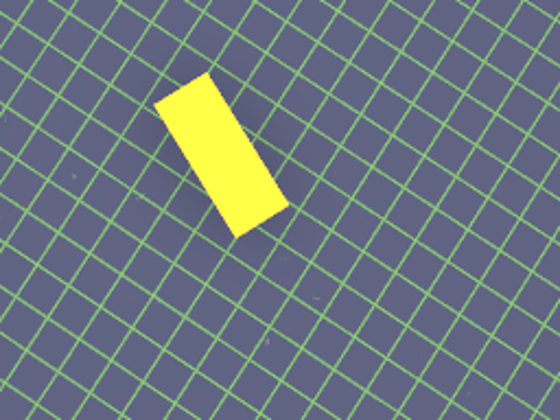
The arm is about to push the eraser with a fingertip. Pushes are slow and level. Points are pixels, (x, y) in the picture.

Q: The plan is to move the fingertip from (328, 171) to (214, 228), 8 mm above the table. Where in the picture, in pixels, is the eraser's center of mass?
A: (220, 154)

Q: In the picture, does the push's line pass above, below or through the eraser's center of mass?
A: Below it

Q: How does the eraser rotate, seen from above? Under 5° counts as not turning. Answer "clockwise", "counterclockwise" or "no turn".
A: clockwise
